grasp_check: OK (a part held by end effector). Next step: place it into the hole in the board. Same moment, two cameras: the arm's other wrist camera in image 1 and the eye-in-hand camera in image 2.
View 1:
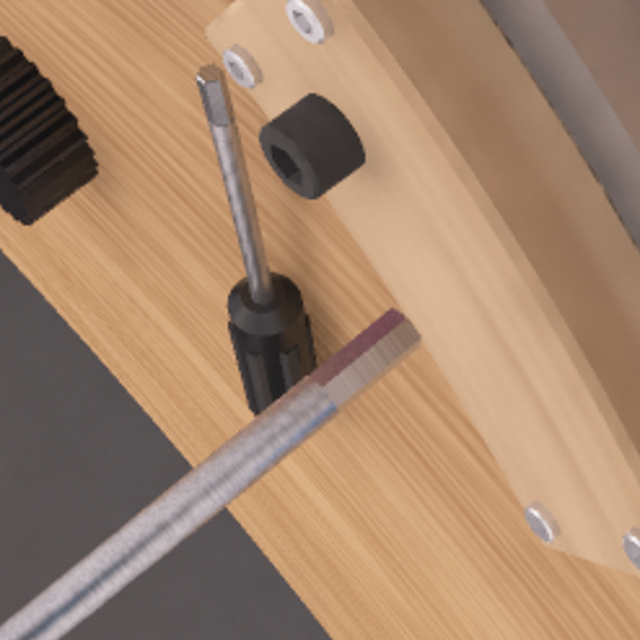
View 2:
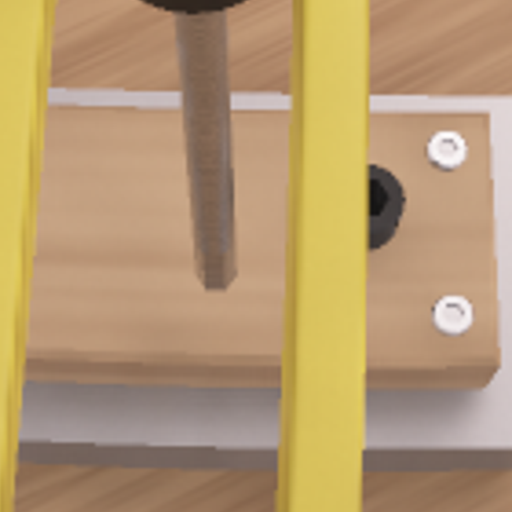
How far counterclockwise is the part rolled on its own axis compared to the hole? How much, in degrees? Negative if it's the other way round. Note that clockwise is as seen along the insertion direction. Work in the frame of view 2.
-1
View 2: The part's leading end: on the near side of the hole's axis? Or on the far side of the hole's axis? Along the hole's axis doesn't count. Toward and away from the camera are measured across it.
near side
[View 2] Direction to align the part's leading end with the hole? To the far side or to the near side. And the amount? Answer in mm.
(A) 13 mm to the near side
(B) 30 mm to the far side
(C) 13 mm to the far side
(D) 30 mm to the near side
C
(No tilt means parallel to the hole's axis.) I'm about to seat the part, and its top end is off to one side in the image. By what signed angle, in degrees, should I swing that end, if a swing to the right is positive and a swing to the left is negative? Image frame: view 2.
4°
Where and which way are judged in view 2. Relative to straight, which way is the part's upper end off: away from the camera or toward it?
Its upper end is off away from the camera.
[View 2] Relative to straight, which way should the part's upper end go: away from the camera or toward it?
Its upper end should go toward the camera.
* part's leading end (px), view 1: (408, 325)
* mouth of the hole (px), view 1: (286, 165)
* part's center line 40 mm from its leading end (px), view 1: (58, 609)
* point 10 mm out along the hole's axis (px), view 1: (206, 224)
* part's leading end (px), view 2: (216, 275)
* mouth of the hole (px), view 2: (367, 197)
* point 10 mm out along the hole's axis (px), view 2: (377, 165)
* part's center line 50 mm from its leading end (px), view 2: (201, 29)
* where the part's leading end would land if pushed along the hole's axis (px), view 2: (215, 283)
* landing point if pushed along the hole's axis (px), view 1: (432, 306)
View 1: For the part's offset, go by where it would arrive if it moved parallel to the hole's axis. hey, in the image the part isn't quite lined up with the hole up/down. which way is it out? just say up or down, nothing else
down
